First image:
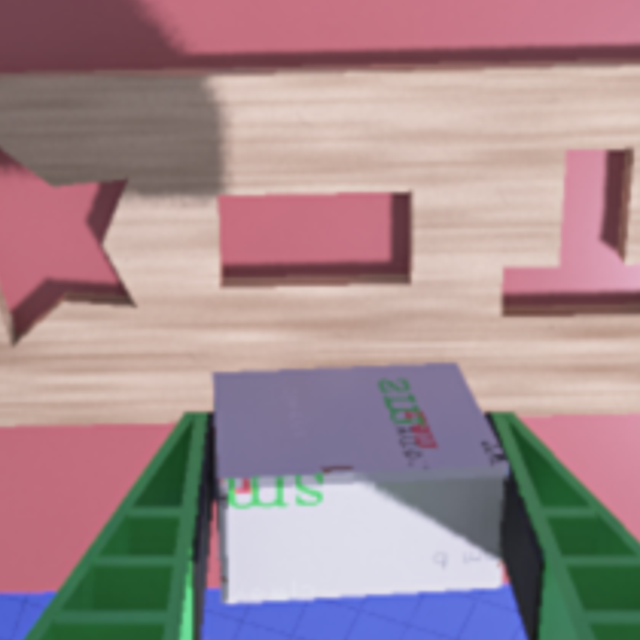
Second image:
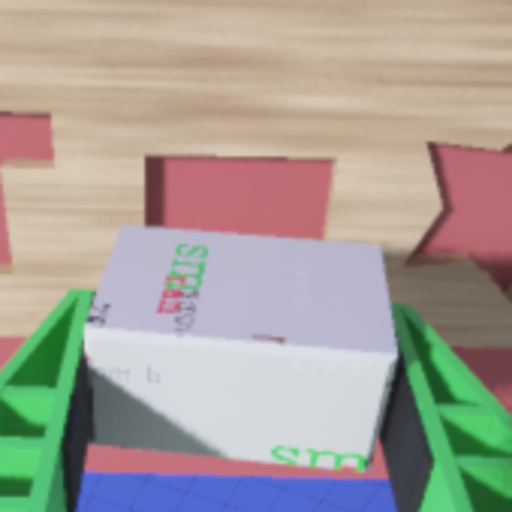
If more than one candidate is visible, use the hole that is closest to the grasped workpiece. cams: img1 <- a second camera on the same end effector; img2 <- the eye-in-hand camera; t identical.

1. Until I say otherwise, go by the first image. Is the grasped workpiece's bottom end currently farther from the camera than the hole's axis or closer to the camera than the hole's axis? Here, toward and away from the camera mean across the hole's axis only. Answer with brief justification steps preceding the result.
The first image: leading end at [333, 418], hole at [315, 240]
The second image: leading end at [244, 288], hole at [237, 203]
Let g be the gap along the axis, d the offset away from the first image's camera, and s the offset to the right in the first image
s ≈ 0.2 mm
In the first image it looks 23.9 mm out along the axis: 0.38 g + 0.92 d = 23.9
In the second image it looks 10.9 mm out along the axis: 0.41 g - 0.91 d - 0.04 s = 10.9
Solving: g = 44.0 mm, d = 7.8 mm
Answer: farther
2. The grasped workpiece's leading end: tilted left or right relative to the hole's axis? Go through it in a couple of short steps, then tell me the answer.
Leading end at [333, 418]
20 mm back along its center line: [357, 509]
If it were straight, that would be at [342, 511]
The difference has a component of 14.5 px right
At about 8.61 px/mm, that's 14.5 / 8.61 = 1.7 mm
Its rear end leans asin(1.7 / 20) = 5° that way, so its leading end points left
Answer: left
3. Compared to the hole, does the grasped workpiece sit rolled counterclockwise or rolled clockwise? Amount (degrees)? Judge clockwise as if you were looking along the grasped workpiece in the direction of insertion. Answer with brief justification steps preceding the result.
Across its leading end, its midline runs from [219, 423] to [446, 413]
Matched to the hole, that would run from [219, 425] to [446, 411]
So it's rolled about 1° clockwise
Answer: 1 deg clockwise
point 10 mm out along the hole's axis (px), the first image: [317, 264]
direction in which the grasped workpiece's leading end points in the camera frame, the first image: [-0.08, -0.29, 0.95]
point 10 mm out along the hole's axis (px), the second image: [239, 228]
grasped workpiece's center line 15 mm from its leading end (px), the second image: [238, 352]
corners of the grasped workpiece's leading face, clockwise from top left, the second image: [129, 228], [371, 248], [352, 344], [129, 325]
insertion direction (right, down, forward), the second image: [0.03, -0.62, 0.78]
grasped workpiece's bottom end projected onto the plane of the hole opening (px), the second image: [235, 162]
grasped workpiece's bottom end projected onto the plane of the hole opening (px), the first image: [320, 280]
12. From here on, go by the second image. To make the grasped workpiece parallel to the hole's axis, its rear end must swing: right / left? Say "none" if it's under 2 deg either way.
right
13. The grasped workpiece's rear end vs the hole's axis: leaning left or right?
left
